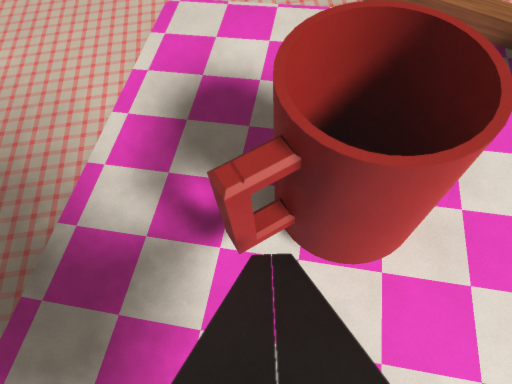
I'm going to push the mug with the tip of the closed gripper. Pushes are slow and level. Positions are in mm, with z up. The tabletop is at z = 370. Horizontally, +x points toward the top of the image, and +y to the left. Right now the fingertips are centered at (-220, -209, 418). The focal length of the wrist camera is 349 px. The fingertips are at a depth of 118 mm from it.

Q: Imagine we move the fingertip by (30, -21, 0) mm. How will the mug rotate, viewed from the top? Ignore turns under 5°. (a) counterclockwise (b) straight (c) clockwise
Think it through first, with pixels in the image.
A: The push goes from (271, 259) to (324, 182).
In the image, it goes mostly up.
The center of mass is at (346, 163). Projected to the push's height, it's at (351, 147).
The push's line passes through the center of mass.
Pushing up, through the center of mass, slides it with almost no turn.
Answer: b

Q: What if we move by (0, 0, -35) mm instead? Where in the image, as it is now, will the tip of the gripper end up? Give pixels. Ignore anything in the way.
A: (272, 285)

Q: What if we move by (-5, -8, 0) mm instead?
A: (296, 272)

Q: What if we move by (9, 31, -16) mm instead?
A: (193, 251)
